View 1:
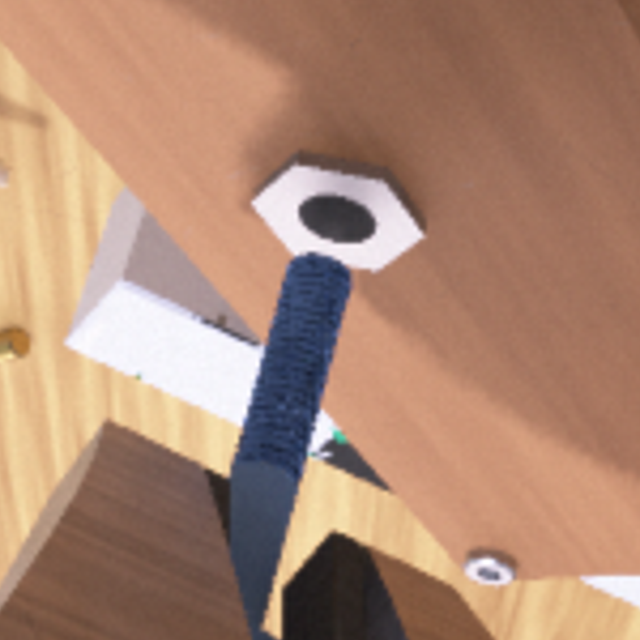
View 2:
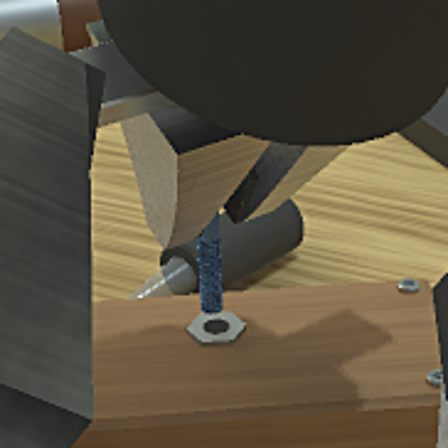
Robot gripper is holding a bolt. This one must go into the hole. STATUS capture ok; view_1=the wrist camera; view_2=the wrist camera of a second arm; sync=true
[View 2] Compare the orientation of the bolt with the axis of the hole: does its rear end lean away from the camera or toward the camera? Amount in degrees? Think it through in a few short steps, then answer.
Tip at [212, 308]
10 mm back along its center line: [210, 268]
If it were straight, that would be at [210, 268]
The difference has a component of 0.0 px away from the camera
At about 2.45 px/mm, that's 0.0 / 2.45 = 0.0 mm
Its rear end leans asin(0.0 / 10) = 0° that way
So: 0°
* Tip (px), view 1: [320, 271]
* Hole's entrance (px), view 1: [337, 219]
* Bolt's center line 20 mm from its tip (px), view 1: [256, 511]
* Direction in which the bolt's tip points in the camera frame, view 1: [0.23, -0.82, 0.52]
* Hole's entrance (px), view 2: [216, 326]
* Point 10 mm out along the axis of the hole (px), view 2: [214, 286]
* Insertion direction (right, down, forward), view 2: [0.03, 0.92, 0.38]
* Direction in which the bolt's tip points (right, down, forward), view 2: [0.03, 0.92, 0.38]
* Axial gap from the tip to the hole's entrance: 4.1 mm
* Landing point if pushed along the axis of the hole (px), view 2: [212, 324]
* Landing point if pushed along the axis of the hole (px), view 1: [333, 226]

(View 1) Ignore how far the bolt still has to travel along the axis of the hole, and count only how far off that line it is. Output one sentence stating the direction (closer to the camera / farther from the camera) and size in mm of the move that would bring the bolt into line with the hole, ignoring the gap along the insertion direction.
Move it 1.0 mm closer to the camera.
